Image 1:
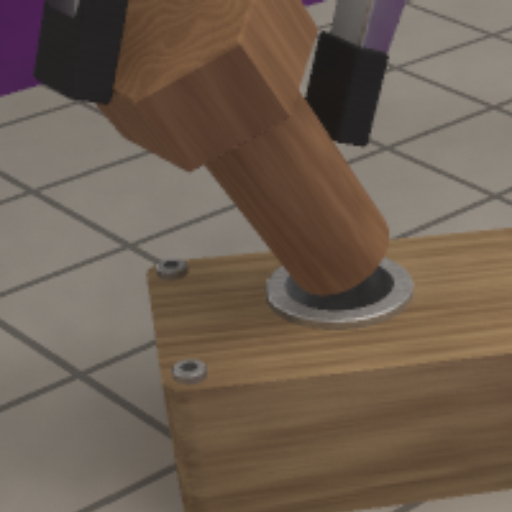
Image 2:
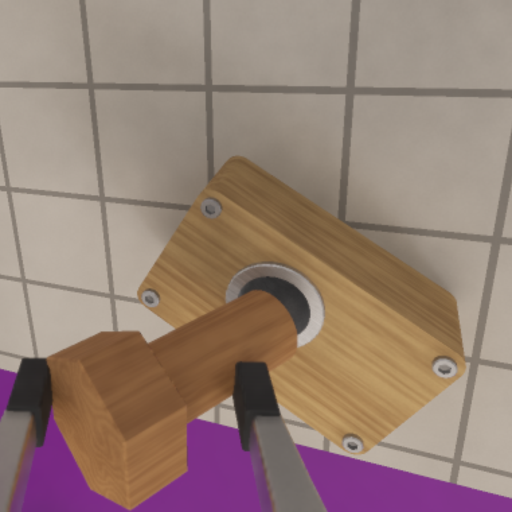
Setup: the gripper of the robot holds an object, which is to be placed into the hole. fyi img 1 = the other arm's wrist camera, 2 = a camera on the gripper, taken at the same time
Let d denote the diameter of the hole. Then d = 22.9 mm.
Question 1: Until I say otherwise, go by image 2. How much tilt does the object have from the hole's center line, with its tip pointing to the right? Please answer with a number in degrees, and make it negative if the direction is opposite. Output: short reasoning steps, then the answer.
Tip at (267, 325)
50 mm back along its center line: (134, 401)
If it were straight, that would be at (223, 450)
The difference has a component of 104.2 px to the left
At about 4.22 px/mm, that's 104.2 / 4.22 = 24.7 mm
Its tail end leans asin(24.7 / 50) = 30° that way, so its tip points to the right
Answer: 30
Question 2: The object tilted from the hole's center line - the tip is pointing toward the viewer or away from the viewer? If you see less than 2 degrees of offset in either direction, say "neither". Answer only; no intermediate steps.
toward
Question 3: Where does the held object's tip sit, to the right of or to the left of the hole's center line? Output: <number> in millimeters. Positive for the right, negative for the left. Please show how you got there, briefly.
Tip at (267, 325), hole at (272, 308)
Gap along the axis ≈ 8.0 mm
Pushed straight in, it lands at (273, 311)
Its miss has a component of 0.9 px to the right
Scale that way ≈ 3.32 px/mm
Offset = 0.9 / 3.32 = 0.3 mm
Answer: 0.3
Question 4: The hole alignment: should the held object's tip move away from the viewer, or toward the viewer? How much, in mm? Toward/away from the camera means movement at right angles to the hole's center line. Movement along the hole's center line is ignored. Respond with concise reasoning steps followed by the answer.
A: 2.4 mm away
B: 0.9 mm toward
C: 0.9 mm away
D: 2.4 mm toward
Image 2: tip at (267, 325), hole at (272, 308)
Image 1: tip at (339, 250), hole at (339, 283)
Let g be the gap along the axis, d the offset away from image 2's camera, and s the offset to the right in image 2
s ≈ 0.3 mm
In image 2 it looks 5.3 mm out along the axis: 0.57 g + 0.82 d = 5.3
In image 1 it looks 6.7 mm out along the axis: 0.88 g - 0.43 d + 0.19 s = 6.7
Solving: g = 8.0 mm, d = 0.9 mm
Answer: B
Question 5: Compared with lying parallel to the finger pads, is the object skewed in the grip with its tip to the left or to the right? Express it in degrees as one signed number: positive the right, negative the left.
53
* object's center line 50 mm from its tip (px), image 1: (212, 73)
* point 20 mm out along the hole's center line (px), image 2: (259, 346)
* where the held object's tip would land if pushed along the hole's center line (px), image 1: (342, 285)
